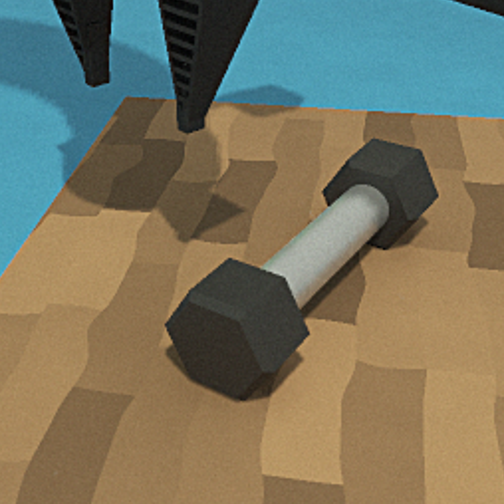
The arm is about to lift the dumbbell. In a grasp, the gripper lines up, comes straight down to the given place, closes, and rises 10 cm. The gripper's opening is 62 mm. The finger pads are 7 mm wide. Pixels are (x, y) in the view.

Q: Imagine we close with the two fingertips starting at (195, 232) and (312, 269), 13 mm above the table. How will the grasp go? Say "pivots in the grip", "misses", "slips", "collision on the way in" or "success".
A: collision on the way in
